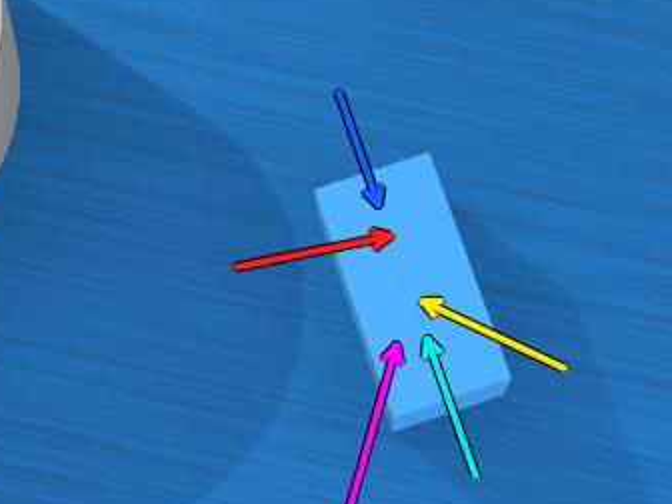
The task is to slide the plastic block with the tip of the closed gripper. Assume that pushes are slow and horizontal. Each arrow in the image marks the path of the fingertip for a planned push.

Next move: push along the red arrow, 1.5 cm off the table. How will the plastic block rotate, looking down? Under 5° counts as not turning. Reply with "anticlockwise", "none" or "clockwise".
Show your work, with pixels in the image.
The push goes from (236, 267) to (389, 236).
In the image, it goes mostly right.
The center of mass is at (410, 294). Projected to the push's height, it's at (411, 288).
The push's line passes above the center of mass.
Pushing right, above the center of mass, turns it clockwise.
Answer: clockwise
